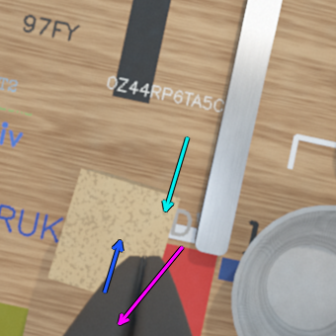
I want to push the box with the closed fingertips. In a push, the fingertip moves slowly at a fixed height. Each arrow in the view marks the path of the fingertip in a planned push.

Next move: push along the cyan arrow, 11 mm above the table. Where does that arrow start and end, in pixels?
From (187, 138) to (165, 210)

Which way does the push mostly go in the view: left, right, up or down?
down

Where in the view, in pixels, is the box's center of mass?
(121, 230)

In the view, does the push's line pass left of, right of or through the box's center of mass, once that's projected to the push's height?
Right of it

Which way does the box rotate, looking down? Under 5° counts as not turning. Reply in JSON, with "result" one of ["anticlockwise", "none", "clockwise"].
{"result": "clockwise"}
